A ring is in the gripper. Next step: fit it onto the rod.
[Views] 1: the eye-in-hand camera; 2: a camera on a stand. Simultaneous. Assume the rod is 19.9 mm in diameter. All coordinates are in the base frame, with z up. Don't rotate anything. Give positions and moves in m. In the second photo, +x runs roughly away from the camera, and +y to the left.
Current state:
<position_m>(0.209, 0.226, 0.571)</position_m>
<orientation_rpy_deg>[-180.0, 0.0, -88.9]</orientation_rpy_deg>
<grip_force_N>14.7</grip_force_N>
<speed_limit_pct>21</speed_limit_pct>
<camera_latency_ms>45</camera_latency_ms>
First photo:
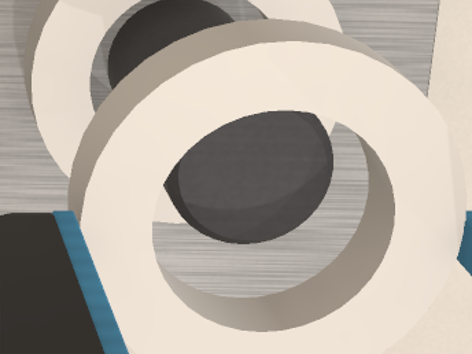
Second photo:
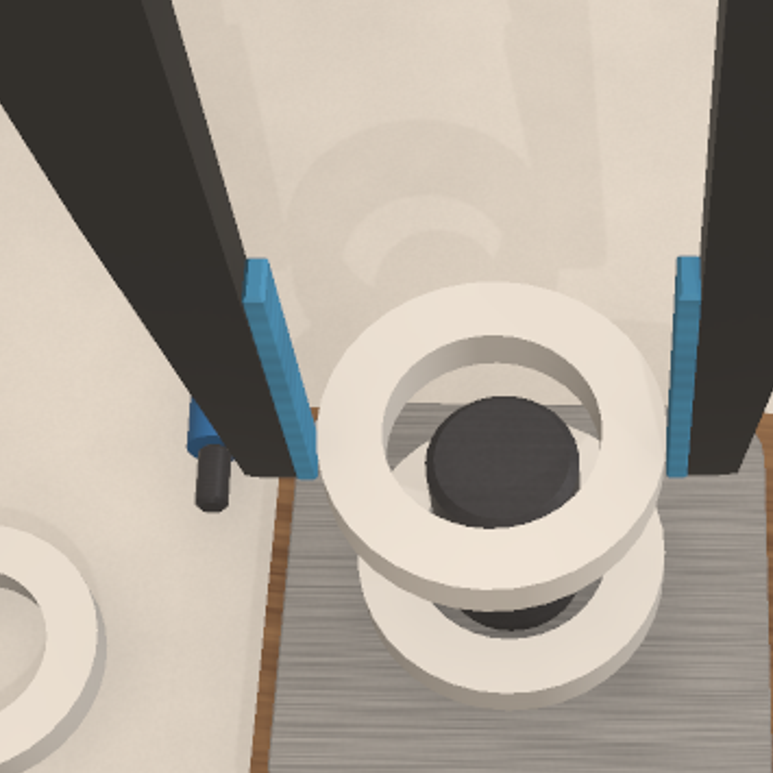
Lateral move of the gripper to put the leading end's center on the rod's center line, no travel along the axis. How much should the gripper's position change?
(0.001, -0.001, 0.000)
